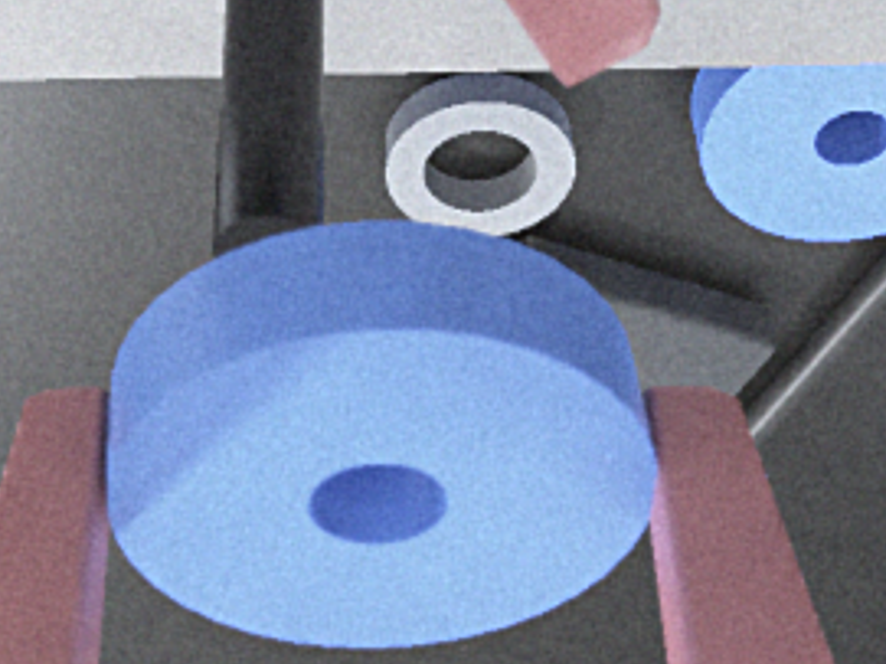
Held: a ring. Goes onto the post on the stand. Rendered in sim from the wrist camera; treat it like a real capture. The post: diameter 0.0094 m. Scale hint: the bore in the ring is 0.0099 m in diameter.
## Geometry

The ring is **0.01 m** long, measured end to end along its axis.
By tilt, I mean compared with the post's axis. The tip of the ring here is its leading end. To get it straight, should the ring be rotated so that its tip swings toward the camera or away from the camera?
Toward the camera
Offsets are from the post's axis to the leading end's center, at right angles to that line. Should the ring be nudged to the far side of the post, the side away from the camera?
Yes
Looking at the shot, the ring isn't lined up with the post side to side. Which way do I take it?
Left
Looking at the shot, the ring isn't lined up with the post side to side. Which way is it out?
Right
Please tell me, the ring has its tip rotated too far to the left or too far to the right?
Too far to the left.
